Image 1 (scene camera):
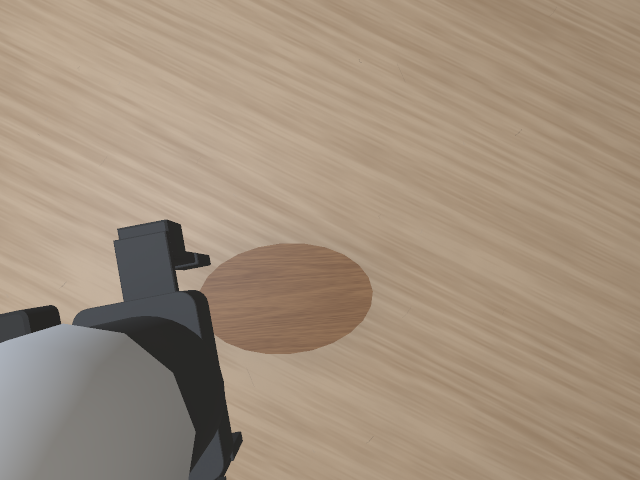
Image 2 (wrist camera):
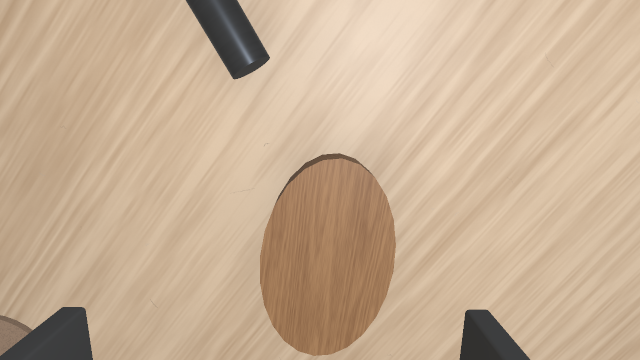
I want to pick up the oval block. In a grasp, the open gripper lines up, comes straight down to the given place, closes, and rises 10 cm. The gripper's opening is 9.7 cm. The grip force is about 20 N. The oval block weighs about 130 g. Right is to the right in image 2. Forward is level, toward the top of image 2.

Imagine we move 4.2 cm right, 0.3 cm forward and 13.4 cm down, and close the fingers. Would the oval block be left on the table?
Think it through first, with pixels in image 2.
Open fingertips: (289, 194) and (437, 195)
Their height above the table: 1.1 cm
Way in: a finger hits the oval block at (286, 209).
Answer: Yes
